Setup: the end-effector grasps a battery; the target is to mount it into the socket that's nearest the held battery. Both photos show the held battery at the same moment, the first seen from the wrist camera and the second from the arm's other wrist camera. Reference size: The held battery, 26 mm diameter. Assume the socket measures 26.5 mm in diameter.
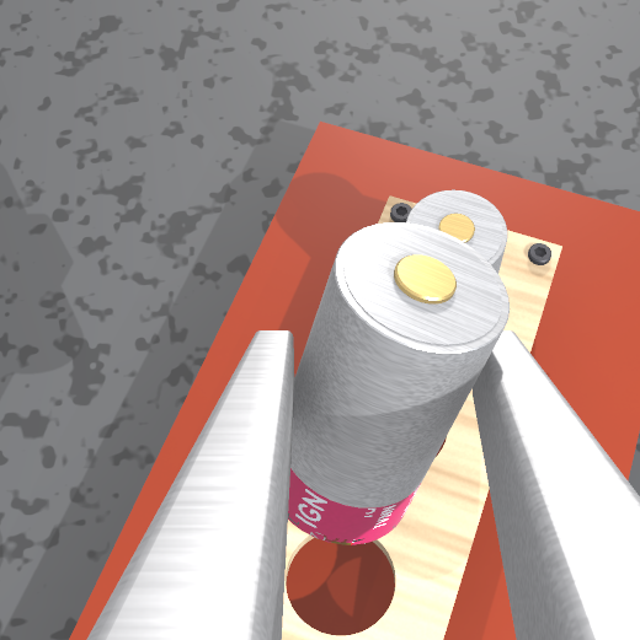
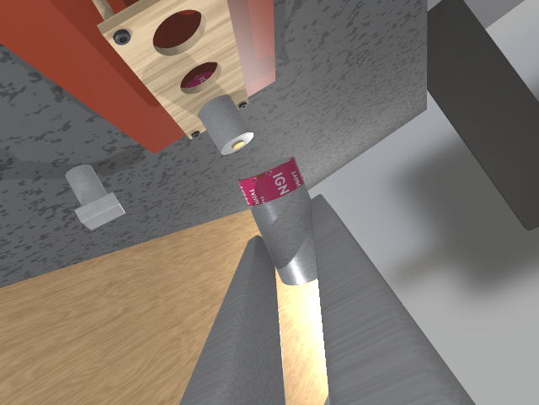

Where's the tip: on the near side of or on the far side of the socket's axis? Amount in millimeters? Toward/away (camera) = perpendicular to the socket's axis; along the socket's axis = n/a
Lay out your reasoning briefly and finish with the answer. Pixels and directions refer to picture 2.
Picture 2: tip at (265, 167), socket at (180, 34)
Picture 1: tip at (337, 480), socket at (340, 579)
Let g be the gap along the axis, d the offset away from picture 2's camera, and s the offset to the right in picture 2
s ≈ 0.3 mm
In picture 2 it looks 58.6 mm out along the axis: 0.82 g + 0.57 d = 58.6
In picture 1 it looks 16.7 mm out along the axis: 0.26 g + 0.94 d + 0.24 s = 16.7
Solving: g = 73.3 mm, d = -2.6 mm
Answer: 2.6 mm to the near side
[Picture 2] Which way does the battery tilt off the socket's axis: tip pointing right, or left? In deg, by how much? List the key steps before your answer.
Tip at (265, 167)
50 mm back along its center line: (307, 269)
If it were straight, that would be at (329, 269)
The difference has a component of 19.5 px left
At about 2.32 px/mm, that's 19.5 / 2.32 = 8.4 mm
Its rear end leans asin(8.4 / 50) = 10° that way, so its tip points right
Answer: 10° right
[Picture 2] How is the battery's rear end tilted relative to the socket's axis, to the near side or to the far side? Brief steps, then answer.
If it were straight, the battery would be seen about 78° from end-on
It's seen about 96° from end-on
Its rear end leans 96 - 78 = 18° to the far side, so its tip points to the near side
Answer: far side
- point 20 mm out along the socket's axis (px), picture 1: (341, 555)
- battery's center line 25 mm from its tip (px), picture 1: (376, 392)
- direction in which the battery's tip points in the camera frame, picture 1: [-0.24, 0.68, 0.69]
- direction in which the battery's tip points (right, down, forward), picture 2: [-0.38, -0.90, -0.21]
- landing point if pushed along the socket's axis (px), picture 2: (178, 30)
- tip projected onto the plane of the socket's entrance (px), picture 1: (337, 588)
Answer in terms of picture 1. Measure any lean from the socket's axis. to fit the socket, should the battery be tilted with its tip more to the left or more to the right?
right
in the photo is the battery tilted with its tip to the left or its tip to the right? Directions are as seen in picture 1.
left
